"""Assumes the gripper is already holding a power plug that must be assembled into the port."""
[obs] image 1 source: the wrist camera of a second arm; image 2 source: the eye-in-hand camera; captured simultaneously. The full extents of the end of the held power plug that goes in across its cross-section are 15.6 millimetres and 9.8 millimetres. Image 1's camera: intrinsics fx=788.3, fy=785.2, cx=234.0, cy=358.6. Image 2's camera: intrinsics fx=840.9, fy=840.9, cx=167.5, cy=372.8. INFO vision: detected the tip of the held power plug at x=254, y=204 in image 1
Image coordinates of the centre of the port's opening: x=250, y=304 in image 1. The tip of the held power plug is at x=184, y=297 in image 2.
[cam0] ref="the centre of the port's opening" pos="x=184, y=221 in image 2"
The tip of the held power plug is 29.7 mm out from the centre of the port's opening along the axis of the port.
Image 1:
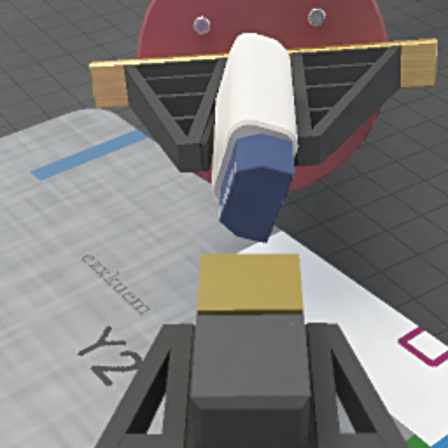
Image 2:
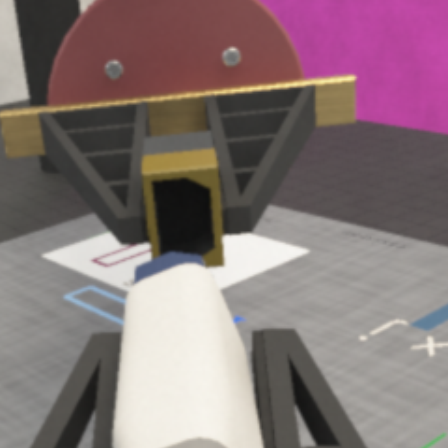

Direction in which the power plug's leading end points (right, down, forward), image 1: [-0.01, 0.71, -0.71]
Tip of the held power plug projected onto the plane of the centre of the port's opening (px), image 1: x=255, y=316

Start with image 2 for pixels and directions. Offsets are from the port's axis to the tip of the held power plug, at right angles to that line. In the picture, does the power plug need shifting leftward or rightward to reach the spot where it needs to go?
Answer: It needs shifting rightward.
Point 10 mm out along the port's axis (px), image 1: x=249, y=262
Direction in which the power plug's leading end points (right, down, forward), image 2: [0.00, -0.48, 0.88]
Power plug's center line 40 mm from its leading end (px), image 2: x=192, y=439

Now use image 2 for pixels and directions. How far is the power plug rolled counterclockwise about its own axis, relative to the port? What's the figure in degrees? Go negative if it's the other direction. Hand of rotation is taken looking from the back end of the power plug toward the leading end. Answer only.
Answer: 17

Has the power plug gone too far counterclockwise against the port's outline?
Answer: Yes

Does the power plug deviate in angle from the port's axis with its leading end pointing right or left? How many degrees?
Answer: 0°

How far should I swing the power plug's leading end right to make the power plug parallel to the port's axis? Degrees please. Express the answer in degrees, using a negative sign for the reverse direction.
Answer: 0
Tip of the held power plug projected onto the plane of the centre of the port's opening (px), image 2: x=181, y=233

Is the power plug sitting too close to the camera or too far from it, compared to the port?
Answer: Too far

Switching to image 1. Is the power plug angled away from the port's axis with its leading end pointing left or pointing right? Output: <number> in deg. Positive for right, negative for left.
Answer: 0
